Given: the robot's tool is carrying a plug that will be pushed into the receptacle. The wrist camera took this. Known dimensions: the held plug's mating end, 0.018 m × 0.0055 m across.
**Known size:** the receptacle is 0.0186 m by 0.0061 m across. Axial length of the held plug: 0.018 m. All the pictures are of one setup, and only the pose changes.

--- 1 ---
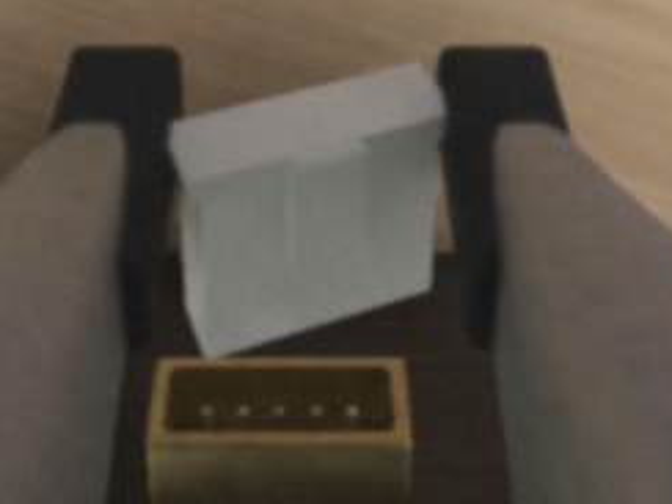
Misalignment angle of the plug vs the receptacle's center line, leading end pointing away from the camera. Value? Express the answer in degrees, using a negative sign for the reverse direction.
0.0

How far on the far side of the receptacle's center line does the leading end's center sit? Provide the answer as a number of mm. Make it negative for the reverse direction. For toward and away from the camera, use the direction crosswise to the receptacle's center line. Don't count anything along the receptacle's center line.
-1.1

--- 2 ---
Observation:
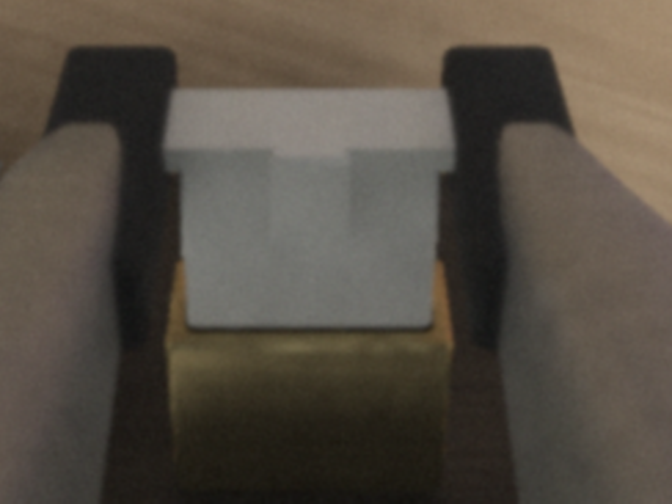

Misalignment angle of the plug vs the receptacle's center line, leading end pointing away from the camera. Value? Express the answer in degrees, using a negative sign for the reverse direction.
0.0

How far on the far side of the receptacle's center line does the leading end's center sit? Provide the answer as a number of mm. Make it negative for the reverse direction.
0.0
